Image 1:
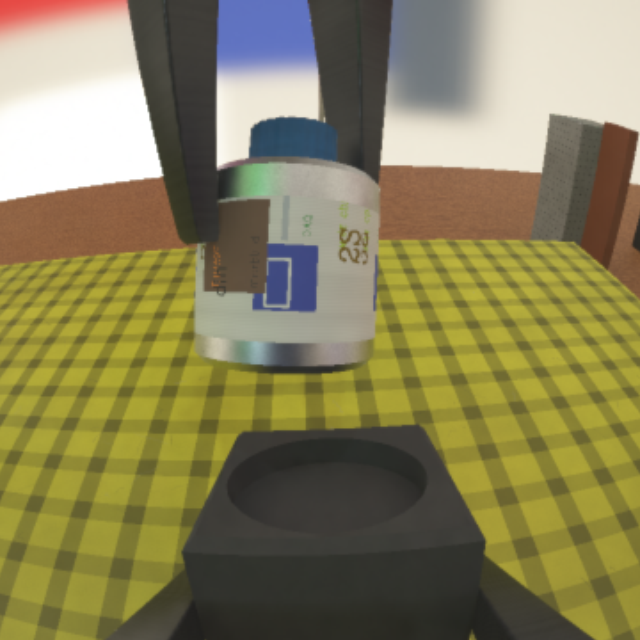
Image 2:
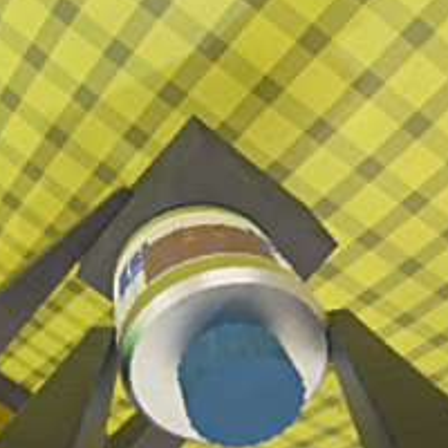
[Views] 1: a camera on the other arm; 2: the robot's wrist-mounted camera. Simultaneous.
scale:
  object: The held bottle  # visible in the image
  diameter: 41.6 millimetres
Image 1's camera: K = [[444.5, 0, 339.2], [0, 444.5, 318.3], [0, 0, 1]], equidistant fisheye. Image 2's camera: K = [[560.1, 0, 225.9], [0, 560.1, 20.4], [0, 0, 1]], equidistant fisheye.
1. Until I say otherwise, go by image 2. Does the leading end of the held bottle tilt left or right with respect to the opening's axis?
left
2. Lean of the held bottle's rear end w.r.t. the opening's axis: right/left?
right
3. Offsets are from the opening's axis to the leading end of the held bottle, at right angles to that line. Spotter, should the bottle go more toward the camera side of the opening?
No
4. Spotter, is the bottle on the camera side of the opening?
Yes
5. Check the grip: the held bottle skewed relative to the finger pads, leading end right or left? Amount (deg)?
10 degrees left
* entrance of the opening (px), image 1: (326, 476)
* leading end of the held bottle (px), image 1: (283, 359)
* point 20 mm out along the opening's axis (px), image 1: (322, 397)
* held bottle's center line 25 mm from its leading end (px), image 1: (287, 251)
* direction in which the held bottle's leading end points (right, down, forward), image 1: [-0.04, 1.00, 0.06]
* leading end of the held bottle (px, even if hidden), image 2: (196, 279)
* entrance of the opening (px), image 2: (200, 272)
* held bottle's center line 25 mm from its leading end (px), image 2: (214, 326)
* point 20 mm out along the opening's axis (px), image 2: (205, 301)
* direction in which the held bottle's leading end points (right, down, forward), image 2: [-0.21, 0.02, 0.98]
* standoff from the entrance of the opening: 27.5 mm
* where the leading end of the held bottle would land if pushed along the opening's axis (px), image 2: (191, 241)
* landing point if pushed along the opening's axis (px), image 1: (291, 465)
